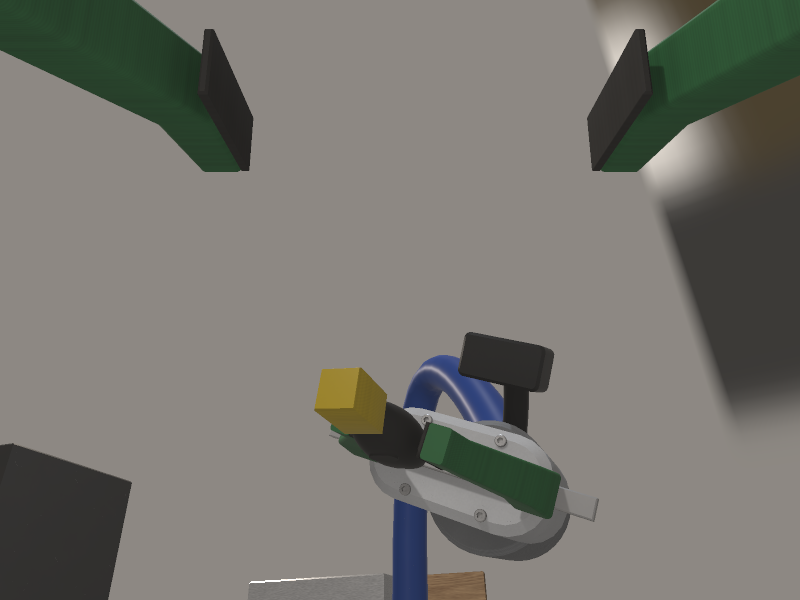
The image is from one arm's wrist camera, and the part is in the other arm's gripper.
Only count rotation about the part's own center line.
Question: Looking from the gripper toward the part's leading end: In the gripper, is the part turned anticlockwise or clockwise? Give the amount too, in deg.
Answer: clockwise, 16 degrees
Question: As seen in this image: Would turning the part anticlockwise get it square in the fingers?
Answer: no
